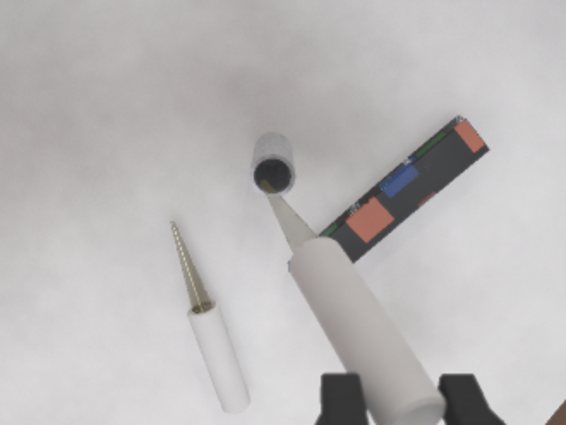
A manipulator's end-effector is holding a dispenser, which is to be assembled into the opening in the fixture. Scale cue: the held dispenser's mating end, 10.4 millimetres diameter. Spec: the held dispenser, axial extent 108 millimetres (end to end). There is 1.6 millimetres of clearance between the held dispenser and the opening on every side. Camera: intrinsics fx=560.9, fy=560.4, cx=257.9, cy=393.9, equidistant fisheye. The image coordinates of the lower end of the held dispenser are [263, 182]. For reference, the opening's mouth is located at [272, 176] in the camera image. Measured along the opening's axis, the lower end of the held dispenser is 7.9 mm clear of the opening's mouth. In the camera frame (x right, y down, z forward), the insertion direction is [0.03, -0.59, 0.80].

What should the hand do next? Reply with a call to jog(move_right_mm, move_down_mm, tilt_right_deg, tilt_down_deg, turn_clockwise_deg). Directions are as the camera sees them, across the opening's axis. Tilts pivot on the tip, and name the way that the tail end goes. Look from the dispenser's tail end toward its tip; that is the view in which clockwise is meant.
jog(3.1, -0.3, -20, -14, 0)
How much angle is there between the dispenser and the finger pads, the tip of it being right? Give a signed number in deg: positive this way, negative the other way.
-19
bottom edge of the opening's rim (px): [272, 194]
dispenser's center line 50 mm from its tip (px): [319, 266]
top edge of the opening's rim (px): [272, 158]
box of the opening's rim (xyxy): [253, 158, 291, 193]
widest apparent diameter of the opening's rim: 38 px
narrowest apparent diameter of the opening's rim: 35 px
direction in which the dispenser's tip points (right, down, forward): [-0.31, -0.75, 0.59]
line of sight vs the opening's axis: 14°
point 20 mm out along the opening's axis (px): [272, 191]
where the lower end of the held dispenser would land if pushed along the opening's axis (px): [263, 177]
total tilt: 25°
